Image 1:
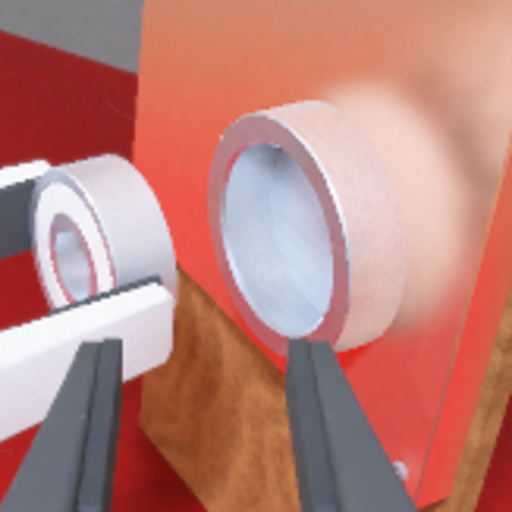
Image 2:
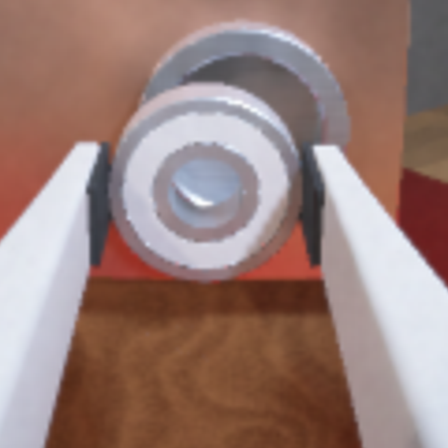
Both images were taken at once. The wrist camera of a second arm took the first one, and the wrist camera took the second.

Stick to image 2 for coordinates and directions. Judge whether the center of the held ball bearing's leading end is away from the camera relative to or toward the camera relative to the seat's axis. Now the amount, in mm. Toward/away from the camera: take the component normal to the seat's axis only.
Toward, 0.7 mm
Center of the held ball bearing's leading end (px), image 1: (128, 249)
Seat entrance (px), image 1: (273, 240)
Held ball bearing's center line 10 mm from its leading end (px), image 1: (78, 263)
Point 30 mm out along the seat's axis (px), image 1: (130, 279)
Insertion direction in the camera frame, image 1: [0.87, -0.27, 0.42]
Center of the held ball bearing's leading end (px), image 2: (205, 173)
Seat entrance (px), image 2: (242, 135)
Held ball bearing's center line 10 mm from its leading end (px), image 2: (205, 191)
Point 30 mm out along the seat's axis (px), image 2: (249, 180)
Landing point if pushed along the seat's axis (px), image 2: (205, 135)
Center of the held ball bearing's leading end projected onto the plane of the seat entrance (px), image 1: (250, 217)
